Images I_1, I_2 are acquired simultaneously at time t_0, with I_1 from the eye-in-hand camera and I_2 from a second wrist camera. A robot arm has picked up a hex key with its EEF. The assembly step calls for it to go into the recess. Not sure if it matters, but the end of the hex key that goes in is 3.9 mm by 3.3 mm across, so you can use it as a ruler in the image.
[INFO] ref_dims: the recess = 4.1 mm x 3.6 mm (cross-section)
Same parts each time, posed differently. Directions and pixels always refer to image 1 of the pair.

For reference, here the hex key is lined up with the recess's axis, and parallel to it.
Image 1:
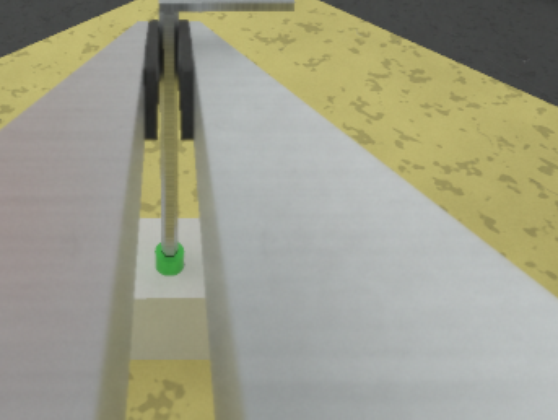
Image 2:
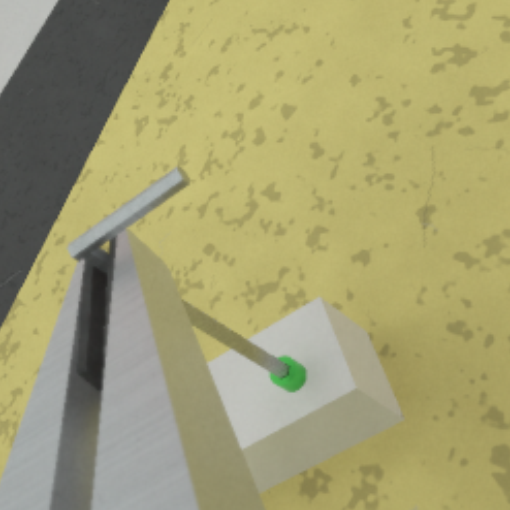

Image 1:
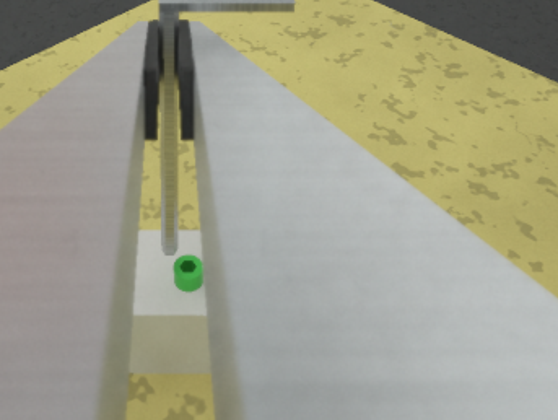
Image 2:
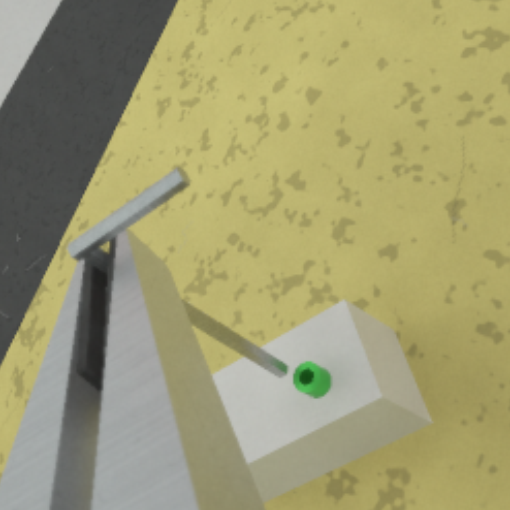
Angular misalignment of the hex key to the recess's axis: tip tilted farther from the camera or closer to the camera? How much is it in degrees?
closer, 2°
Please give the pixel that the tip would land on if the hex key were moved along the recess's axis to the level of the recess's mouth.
(169, 255)
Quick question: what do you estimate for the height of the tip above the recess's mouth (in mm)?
2 mm

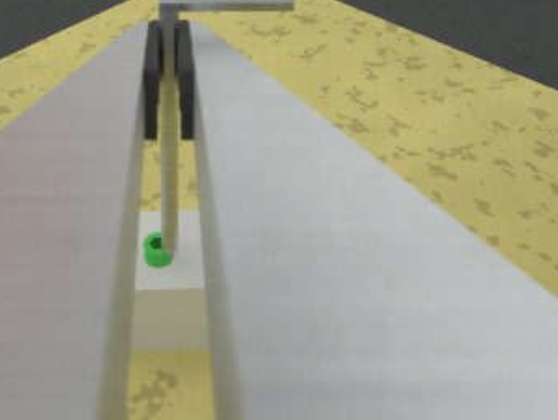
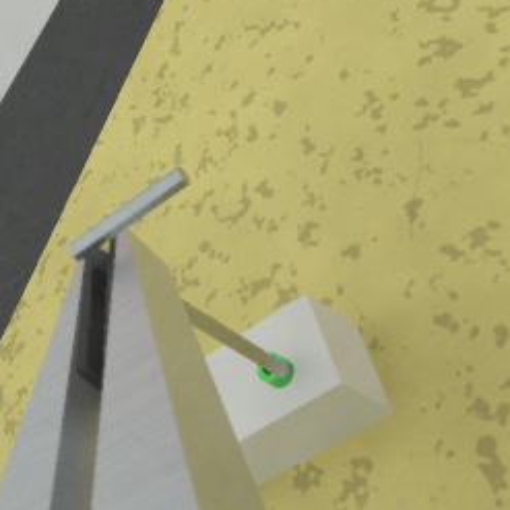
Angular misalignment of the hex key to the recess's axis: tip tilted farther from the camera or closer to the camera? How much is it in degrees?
0°
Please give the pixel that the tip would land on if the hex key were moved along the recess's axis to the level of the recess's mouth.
(169, 251)
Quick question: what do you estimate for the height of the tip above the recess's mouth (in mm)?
0 mm

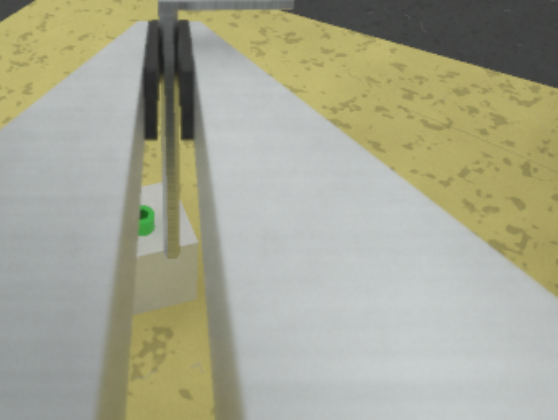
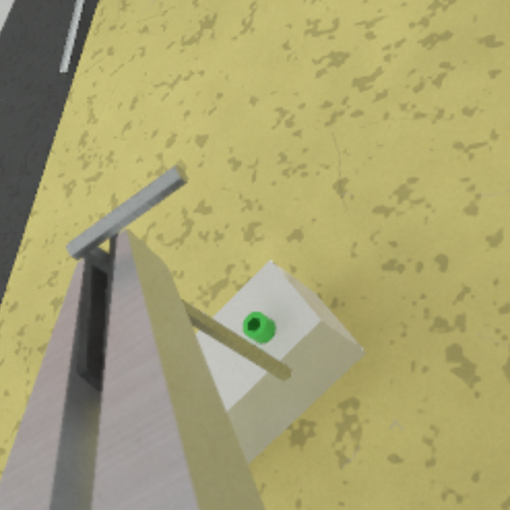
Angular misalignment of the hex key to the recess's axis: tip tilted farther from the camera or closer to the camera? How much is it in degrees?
closer, 1°
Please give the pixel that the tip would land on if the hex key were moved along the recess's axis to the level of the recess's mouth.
(172, 283)
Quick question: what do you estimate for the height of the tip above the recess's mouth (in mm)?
10 mm
